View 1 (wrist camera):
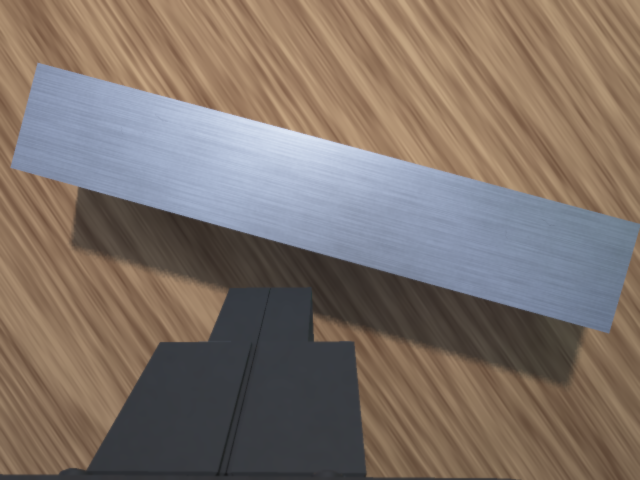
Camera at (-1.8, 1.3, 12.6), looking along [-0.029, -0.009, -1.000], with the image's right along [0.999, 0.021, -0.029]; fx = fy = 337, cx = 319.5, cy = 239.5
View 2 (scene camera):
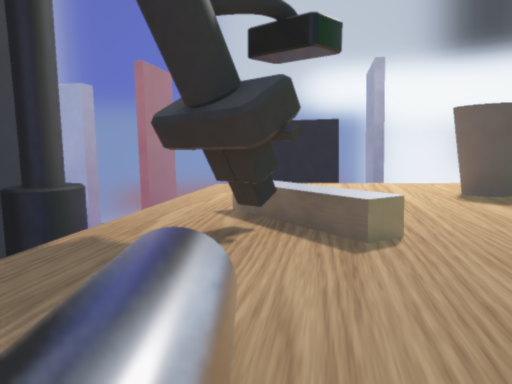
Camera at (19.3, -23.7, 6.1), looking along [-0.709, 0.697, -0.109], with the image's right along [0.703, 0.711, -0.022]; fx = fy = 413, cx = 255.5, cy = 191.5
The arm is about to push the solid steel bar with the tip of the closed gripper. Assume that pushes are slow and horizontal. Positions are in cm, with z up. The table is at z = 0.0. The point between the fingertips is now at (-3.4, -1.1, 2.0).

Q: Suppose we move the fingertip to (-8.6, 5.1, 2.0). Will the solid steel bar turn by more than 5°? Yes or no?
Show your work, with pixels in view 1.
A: The push goes from (274, 312) to (118, 113).
In view 1, it goes mostly up.
The center of mass is at (318, 200).
The push's line passes left of the center of mass.
Pushing up, left of the center of mass, turns it clockwise.
Answer: Yes

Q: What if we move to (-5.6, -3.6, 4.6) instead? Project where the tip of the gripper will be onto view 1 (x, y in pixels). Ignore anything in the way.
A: (165, 438)

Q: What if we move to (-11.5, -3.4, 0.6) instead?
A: (61, 359)
